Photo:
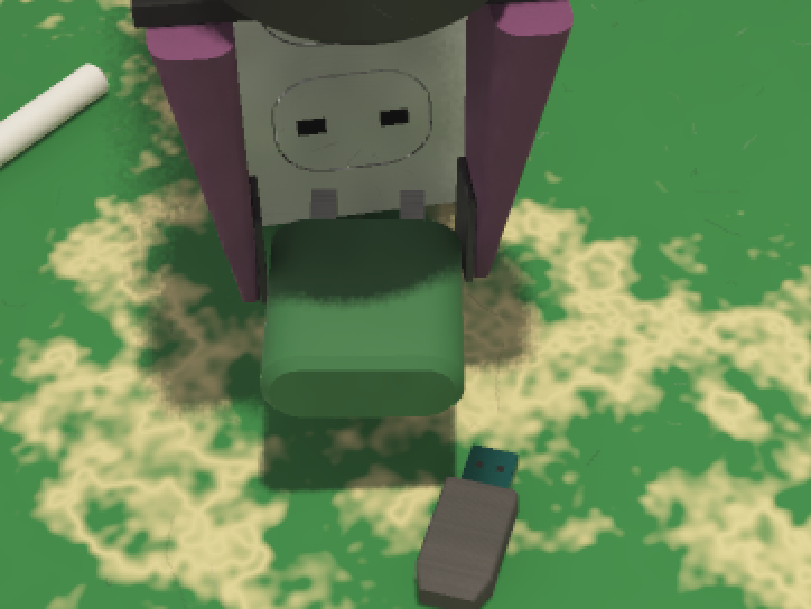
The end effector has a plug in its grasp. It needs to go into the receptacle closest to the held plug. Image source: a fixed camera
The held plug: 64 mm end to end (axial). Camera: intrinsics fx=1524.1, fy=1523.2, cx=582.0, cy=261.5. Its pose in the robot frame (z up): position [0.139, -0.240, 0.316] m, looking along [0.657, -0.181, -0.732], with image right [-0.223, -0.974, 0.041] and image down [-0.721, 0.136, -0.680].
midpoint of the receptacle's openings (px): [353, 122]
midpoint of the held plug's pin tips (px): [368, 193]
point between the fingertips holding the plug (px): [364, 269]
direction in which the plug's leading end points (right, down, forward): [-0.07, -0.74, 0.67]
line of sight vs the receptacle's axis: 42 deg
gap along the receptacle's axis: 29 mm
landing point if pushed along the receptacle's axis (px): [354, 119]

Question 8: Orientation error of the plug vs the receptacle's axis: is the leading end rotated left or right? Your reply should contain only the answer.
right

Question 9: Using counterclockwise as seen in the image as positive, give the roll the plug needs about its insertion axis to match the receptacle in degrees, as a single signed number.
3

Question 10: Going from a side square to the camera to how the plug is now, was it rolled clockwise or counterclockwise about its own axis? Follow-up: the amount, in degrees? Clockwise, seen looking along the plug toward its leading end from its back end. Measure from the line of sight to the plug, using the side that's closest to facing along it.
2 deg counterclockwise

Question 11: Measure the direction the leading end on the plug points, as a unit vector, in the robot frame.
[0.99, -0.15, 0.01]

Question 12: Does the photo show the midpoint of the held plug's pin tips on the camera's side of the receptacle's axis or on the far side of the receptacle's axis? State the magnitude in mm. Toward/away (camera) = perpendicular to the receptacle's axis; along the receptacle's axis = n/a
1 mm to the camera's side

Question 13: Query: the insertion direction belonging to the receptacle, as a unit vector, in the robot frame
[1.00, 0.00, 0.00]

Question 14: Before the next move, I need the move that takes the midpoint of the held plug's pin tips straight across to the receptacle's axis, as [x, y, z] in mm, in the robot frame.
[0.0, 0.5, -0.9]

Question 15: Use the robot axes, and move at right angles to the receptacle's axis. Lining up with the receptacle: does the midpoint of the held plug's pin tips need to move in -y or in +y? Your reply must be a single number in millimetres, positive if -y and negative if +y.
-1
